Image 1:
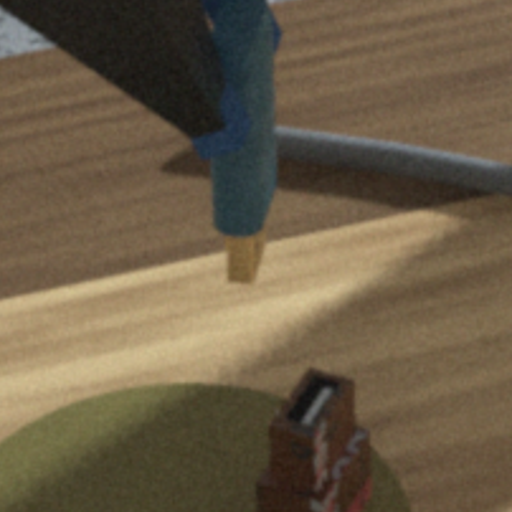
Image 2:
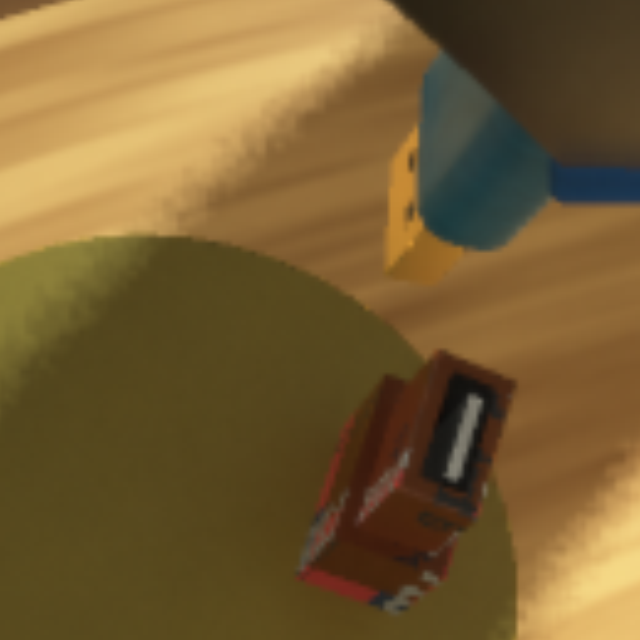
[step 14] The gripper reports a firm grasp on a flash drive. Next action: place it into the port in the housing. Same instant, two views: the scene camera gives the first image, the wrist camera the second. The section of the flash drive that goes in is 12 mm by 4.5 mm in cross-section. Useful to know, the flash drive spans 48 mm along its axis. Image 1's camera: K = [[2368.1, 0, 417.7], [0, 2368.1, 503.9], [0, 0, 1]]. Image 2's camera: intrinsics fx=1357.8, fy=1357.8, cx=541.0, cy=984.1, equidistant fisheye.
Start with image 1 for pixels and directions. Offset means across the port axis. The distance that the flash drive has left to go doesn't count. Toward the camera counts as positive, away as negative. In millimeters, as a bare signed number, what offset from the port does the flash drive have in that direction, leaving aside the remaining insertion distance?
-12.1
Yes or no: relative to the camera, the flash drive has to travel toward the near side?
Yes
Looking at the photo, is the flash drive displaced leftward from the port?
Yes
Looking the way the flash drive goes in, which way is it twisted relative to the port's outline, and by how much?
Counterclockwise, 15°
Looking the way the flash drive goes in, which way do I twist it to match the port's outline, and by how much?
Clockwise, 15°
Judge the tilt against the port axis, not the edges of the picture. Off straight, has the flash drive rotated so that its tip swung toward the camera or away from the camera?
Away from the camera
